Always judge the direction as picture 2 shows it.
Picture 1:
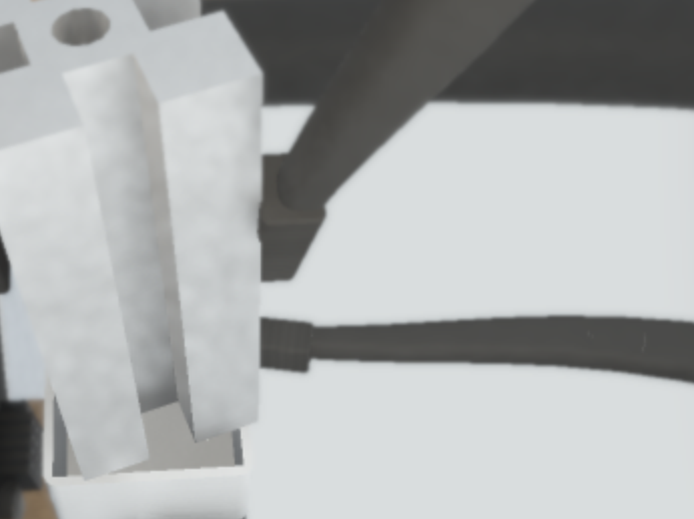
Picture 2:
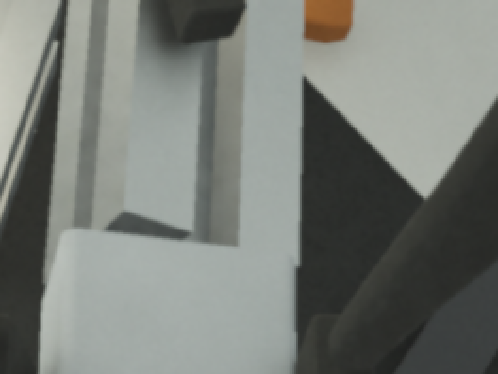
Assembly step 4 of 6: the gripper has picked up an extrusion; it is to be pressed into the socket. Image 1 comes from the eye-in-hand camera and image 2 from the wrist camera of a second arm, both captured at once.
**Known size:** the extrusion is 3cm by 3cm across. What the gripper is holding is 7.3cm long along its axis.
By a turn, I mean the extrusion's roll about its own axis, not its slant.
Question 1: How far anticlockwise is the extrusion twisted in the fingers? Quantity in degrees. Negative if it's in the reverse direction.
-15.8

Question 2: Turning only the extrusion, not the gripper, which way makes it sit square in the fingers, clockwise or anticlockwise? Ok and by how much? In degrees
15.8 degrees anticlockwise
